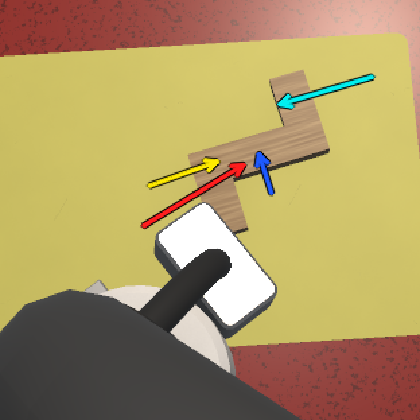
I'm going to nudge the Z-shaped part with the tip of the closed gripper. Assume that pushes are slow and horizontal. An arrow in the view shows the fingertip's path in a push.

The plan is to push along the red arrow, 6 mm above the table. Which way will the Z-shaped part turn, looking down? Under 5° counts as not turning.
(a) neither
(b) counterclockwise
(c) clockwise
a
